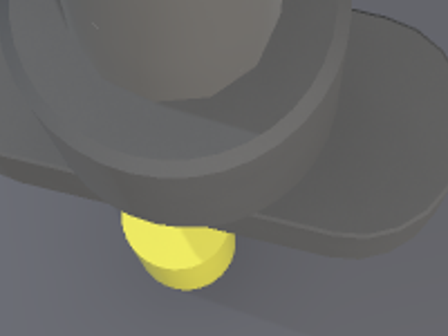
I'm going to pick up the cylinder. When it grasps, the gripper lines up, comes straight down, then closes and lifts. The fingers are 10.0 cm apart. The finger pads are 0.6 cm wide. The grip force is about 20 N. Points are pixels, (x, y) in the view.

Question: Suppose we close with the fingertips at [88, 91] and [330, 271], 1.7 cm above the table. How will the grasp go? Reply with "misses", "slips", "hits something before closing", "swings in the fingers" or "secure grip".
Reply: slips
